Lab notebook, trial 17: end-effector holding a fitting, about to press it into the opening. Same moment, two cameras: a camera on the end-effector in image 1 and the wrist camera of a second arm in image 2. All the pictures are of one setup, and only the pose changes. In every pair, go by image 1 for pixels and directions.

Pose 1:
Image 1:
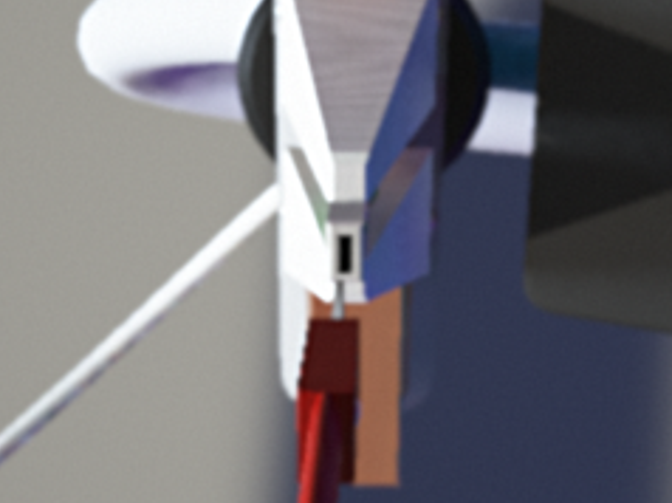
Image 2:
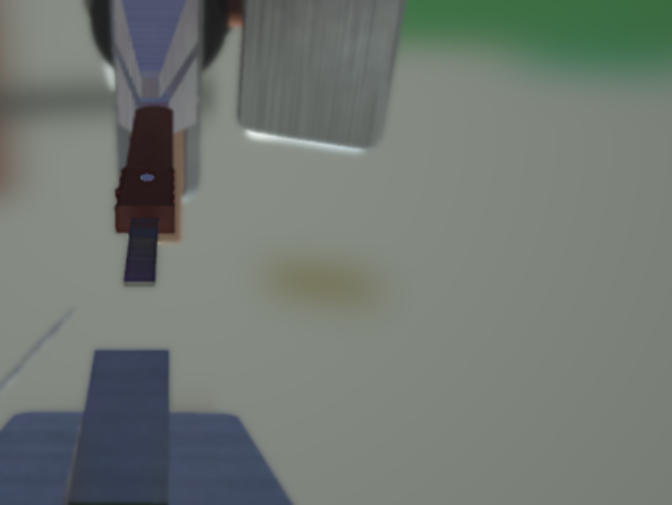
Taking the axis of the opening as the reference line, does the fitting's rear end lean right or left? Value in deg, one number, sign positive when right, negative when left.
0

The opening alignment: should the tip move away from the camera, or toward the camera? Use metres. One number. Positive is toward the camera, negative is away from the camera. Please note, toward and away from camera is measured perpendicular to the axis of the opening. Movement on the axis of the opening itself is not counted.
0.000

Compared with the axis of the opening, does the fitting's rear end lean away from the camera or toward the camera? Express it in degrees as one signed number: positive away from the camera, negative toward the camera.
0

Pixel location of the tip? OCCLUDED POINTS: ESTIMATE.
(340, 297)

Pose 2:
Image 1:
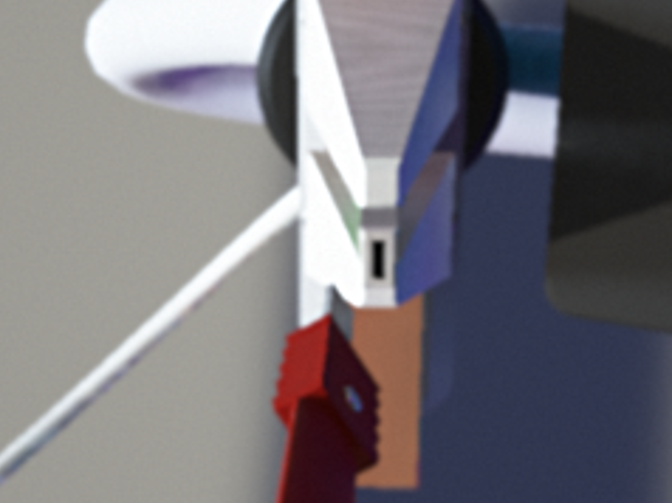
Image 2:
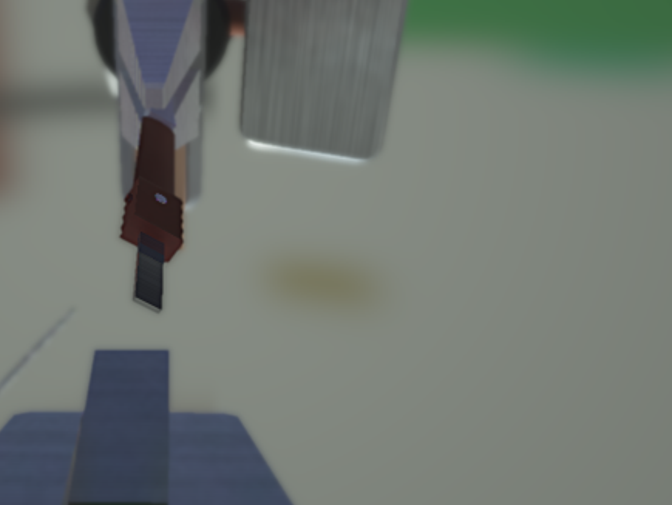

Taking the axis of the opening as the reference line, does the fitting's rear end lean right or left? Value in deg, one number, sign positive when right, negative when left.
0

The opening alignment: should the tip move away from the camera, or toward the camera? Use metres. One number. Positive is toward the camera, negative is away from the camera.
-0.001

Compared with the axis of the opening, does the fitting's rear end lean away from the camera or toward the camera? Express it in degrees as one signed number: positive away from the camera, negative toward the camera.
0

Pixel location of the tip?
(340, 297)

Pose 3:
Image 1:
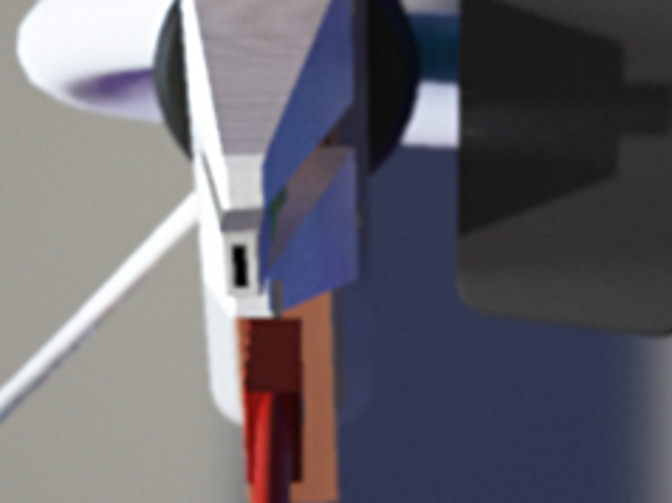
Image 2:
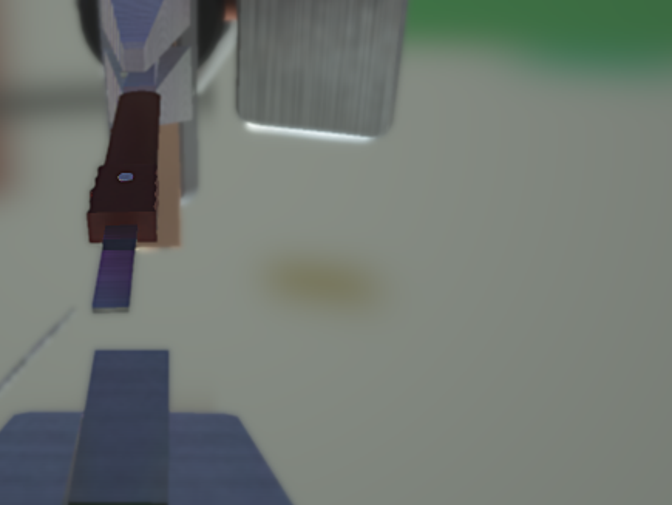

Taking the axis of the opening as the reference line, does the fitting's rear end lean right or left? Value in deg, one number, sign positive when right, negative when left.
+3

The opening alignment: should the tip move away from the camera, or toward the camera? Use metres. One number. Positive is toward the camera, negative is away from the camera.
+0.001

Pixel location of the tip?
(277, 297)
